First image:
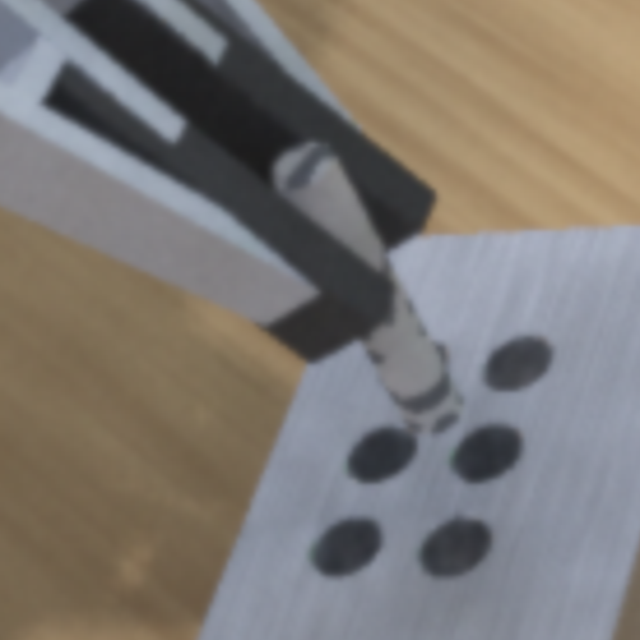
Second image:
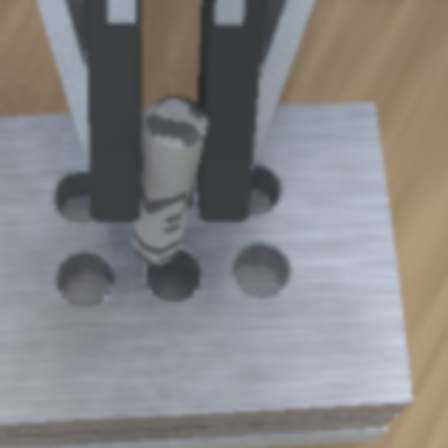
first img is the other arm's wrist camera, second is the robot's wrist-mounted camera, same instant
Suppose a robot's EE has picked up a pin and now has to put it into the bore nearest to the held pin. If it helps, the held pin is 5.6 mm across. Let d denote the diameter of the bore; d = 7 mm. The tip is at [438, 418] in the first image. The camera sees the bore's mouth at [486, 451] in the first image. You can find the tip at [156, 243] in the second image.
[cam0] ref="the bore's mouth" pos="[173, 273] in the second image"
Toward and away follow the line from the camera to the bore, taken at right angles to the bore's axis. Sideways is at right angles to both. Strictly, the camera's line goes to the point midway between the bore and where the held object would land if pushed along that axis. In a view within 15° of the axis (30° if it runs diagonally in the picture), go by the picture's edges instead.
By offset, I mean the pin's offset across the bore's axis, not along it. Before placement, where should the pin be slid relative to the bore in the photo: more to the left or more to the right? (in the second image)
It should be slid more to the right.

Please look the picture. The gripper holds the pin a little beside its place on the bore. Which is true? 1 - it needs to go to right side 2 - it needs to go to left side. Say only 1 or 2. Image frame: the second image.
1

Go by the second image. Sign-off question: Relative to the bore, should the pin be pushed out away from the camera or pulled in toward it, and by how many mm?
In toward the camera, 1.0 mm

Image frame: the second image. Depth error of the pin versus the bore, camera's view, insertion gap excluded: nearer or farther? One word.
farther

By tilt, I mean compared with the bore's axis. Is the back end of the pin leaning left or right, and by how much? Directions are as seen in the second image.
Right, 2°

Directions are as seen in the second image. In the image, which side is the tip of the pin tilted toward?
Left

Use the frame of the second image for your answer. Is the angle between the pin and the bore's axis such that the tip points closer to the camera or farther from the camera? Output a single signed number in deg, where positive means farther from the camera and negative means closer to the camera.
-2

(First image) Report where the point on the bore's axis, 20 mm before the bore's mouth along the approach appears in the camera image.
[409, 308]

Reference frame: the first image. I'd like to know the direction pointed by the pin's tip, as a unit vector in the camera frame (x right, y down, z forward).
[0.35, 0.64, 0.68]

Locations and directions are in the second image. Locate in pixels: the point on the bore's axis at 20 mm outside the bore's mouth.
[180, 215]

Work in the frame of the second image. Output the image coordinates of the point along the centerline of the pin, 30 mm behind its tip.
[175, 128]

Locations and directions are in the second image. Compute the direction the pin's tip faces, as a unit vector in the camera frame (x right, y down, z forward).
[-0.05, 0.26, 0.96]

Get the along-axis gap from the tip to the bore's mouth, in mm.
7.6 mm

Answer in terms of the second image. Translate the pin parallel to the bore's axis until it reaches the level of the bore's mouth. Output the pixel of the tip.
[154, 264]

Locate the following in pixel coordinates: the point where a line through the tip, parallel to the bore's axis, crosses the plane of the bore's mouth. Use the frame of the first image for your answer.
[467, 470]
